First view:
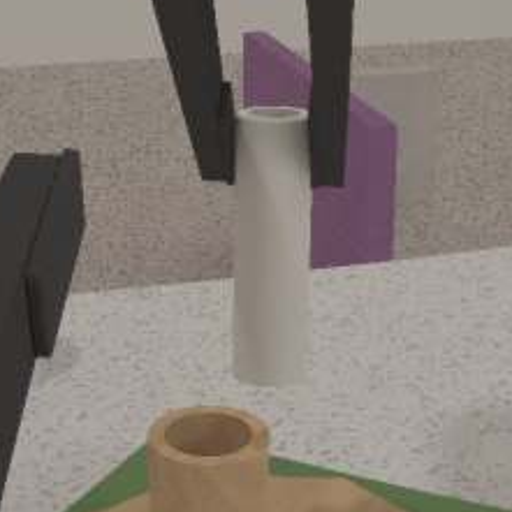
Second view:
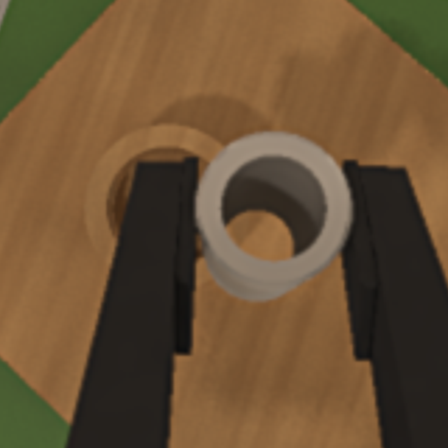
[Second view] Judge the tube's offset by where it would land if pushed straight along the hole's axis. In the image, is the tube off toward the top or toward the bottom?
Bottom
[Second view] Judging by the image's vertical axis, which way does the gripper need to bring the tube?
Up
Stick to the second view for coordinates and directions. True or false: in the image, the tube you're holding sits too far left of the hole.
False
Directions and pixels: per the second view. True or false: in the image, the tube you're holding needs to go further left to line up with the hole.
True
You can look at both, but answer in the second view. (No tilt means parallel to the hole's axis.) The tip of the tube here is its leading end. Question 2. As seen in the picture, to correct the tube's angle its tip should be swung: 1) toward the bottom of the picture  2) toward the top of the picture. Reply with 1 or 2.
2
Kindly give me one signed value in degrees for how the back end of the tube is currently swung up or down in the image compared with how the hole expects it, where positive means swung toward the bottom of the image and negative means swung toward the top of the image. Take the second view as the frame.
-5°
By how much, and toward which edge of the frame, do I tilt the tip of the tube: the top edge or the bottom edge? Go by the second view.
5° toward the top edge
